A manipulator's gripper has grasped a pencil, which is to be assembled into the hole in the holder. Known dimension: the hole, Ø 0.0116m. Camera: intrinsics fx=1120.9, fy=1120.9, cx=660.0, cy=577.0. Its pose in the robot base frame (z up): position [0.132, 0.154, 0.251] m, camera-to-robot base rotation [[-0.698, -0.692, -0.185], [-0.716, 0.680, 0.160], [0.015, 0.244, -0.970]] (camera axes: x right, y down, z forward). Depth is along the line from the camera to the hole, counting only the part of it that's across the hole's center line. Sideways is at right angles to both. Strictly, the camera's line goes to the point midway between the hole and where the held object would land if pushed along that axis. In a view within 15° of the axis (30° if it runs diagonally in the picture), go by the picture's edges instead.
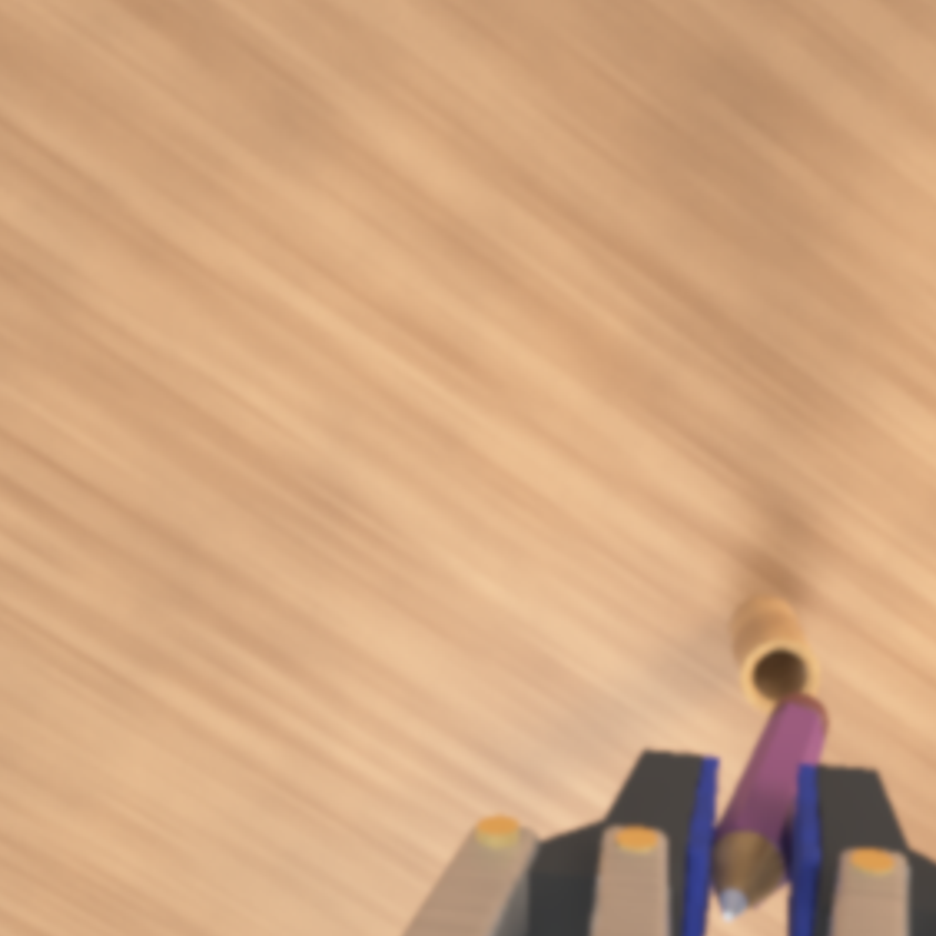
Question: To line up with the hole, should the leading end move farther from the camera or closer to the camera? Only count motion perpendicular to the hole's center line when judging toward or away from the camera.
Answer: Closer

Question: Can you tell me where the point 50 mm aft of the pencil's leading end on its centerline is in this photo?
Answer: (767, 808)

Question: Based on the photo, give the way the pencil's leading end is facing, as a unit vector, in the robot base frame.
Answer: [-0.24, -0.09, -0.97]

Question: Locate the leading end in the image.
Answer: (799, 720)

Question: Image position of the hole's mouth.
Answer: (780, 677)

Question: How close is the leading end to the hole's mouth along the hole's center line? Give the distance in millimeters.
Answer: 21 mm

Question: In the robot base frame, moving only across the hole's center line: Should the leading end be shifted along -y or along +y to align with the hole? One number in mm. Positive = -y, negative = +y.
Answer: 0

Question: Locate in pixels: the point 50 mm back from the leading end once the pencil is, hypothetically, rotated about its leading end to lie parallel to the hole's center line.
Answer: (847, 847)

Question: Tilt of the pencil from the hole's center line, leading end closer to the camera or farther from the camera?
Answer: Farther

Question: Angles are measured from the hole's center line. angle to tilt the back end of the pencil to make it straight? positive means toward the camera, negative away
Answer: -11°

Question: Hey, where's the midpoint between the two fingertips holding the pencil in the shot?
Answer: (754, 829)

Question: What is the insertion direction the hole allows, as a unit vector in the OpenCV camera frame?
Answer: [-0.02, -0.24, 0.97]

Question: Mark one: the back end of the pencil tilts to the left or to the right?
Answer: left

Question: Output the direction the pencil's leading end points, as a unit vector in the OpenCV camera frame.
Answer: [0.21, -0.13, 0.97]

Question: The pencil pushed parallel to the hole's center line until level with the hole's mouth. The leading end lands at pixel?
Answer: (786, 683)

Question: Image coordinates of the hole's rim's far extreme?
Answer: (789, 702)

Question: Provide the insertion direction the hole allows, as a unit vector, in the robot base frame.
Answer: [0.00, 0.00, -1.00]

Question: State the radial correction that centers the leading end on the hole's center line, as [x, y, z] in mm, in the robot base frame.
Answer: [1.6, 0.0, 0.0]
